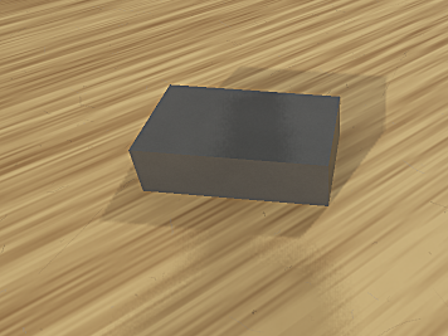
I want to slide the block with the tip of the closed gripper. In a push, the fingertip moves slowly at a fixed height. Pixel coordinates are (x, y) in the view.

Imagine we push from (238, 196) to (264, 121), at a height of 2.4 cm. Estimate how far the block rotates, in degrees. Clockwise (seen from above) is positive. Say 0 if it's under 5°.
-33
